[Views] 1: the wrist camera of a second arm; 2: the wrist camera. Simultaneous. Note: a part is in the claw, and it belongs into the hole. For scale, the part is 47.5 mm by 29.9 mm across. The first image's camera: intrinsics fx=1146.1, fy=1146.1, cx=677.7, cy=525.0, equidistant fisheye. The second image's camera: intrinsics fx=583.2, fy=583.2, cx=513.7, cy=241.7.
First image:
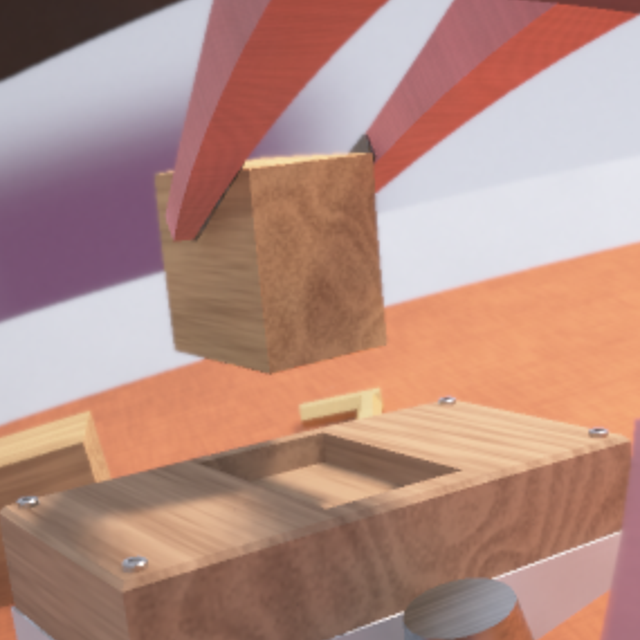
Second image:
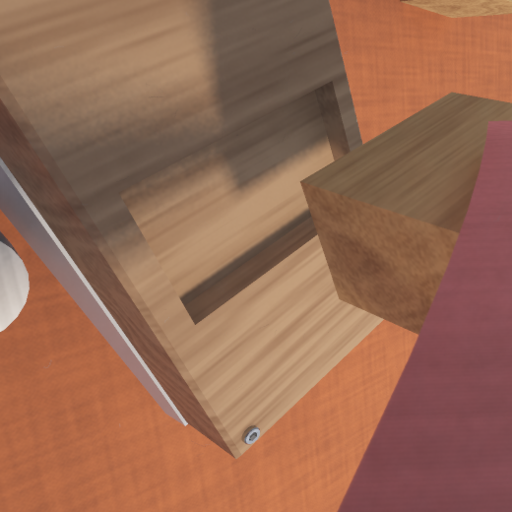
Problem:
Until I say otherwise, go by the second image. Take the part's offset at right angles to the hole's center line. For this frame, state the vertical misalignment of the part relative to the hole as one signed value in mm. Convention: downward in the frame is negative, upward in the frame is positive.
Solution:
+13 mm
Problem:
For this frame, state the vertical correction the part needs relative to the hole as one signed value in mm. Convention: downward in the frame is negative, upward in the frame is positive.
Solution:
-13 mm
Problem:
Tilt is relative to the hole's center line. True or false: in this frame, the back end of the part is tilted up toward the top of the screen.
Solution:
True
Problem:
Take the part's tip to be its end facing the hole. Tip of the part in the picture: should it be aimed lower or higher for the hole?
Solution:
higher
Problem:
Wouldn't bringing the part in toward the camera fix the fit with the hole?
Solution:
Yes
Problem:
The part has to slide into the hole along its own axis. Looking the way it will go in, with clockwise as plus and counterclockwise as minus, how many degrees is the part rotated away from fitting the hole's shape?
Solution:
+2°
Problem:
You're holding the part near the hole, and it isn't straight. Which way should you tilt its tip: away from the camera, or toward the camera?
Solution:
toward
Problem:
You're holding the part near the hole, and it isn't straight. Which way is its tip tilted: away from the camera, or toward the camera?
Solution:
away
